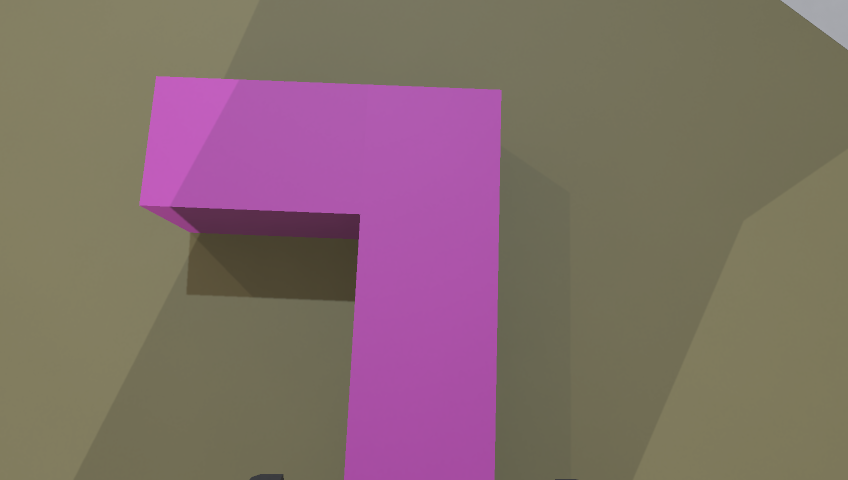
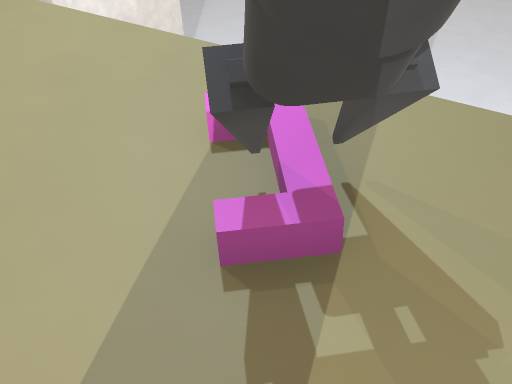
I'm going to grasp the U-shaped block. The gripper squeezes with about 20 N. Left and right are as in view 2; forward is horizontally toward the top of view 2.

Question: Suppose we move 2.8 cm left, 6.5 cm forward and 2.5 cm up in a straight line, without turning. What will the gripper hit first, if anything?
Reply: Nothing
